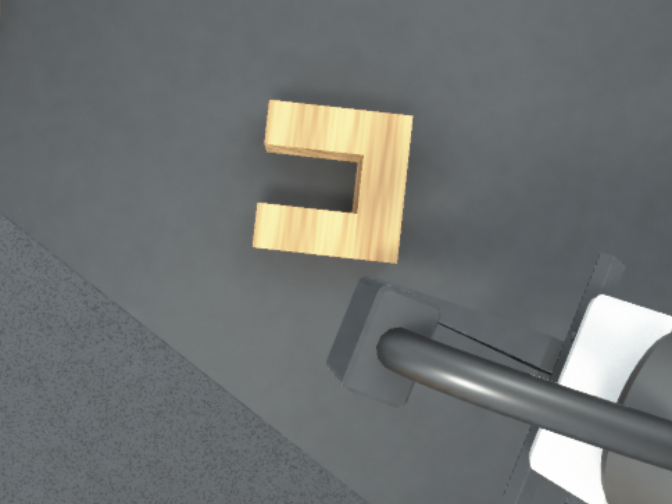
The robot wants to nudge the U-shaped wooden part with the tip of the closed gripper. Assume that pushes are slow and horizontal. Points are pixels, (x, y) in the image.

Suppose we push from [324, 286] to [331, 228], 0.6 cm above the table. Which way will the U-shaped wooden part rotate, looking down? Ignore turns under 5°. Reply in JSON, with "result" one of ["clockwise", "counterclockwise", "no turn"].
{"result": "no turn"}
